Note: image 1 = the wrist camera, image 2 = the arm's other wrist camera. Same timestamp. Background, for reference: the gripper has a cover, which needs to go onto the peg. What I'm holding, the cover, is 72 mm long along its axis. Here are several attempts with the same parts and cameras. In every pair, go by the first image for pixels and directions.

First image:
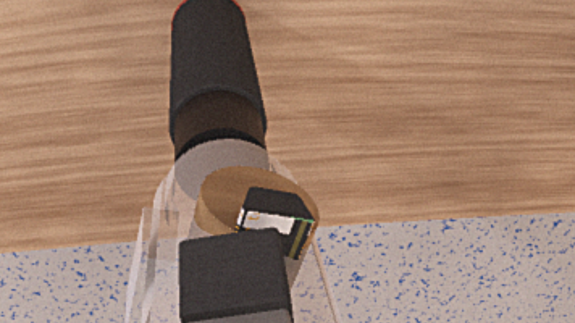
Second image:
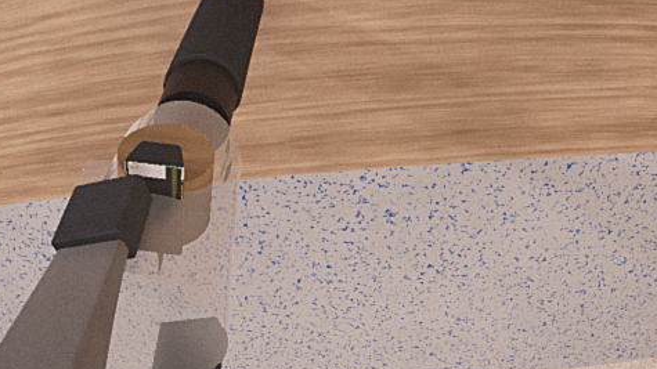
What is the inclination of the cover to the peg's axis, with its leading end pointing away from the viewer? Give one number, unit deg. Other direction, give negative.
0
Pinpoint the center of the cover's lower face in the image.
[225, 189]
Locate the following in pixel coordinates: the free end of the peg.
[222, 168]
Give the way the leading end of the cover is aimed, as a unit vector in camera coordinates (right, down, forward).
[-0.08, -0.70, 0.71]
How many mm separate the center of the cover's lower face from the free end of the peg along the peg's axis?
10.3 mm

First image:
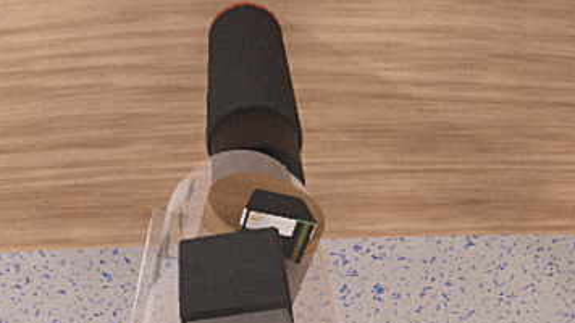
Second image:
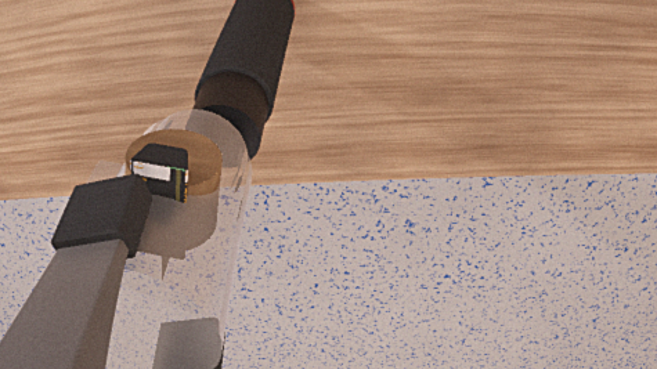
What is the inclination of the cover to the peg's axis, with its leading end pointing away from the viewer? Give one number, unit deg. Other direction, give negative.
3
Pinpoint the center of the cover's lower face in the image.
[240, 201]
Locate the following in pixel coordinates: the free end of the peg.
[258, 185]
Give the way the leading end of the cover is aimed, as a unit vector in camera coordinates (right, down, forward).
[-0.01, -0.66, 0.75]
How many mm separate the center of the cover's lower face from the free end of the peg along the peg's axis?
9.6 mm

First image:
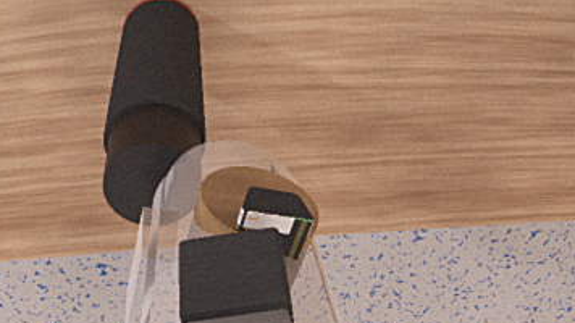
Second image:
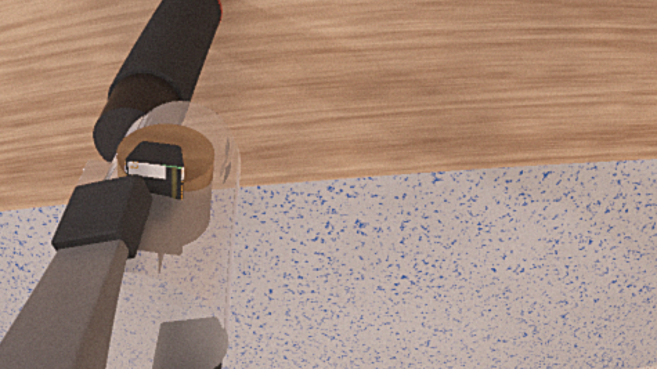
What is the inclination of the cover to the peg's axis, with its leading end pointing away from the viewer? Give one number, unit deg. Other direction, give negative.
0
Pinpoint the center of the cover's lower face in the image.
[225, 190]
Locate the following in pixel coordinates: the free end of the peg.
[152, 186]
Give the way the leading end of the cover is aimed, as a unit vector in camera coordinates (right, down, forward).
[-0.08, -0.70, 0.71]
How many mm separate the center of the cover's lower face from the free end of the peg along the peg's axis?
0.4 mm

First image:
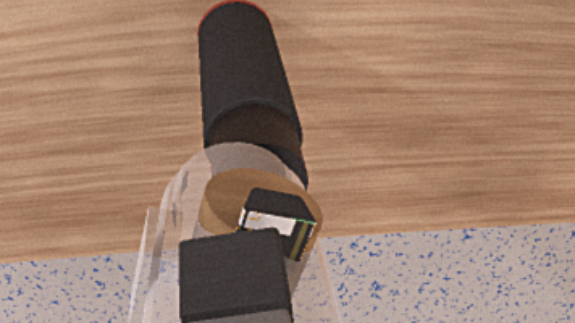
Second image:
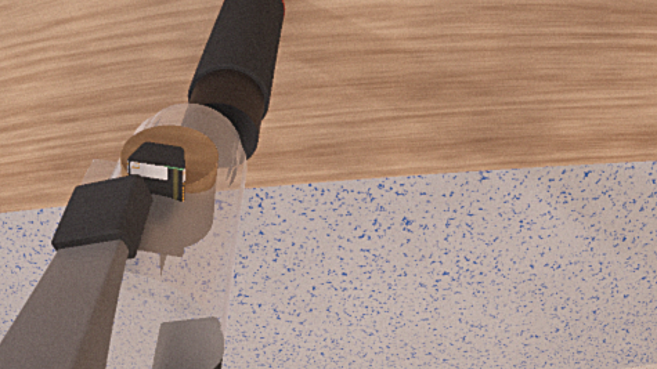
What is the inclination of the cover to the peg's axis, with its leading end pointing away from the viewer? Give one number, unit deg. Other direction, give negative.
1
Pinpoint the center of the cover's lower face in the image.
[233, 193]
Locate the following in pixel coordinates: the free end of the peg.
[260, 184]
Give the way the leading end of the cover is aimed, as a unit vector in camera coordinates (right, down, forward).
[-0.04, -0.69, 0.72]
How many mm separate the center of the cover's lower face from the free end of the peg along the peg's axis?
4.9 mm

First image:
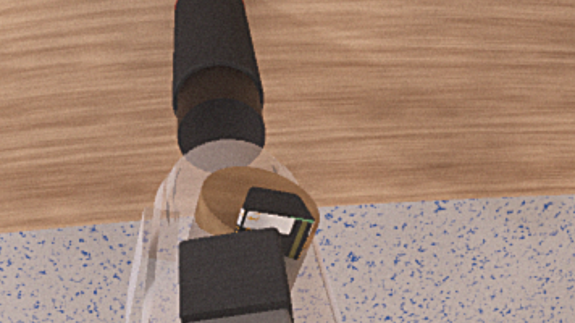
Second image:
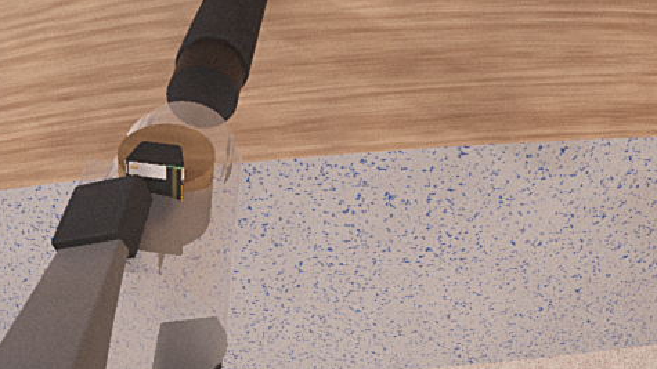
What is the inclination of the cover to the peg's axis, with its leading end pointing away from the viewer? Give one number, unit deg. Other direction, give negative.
0
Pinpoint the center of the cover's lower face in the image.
[226, 190]
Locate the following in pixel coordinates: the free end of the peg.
[221, 137]
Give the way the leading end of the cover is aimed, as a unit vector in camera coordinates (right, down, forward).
[-0.07, -0.70, 0.71]
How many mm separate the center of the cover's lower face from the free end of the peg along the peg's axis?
26.6 mm
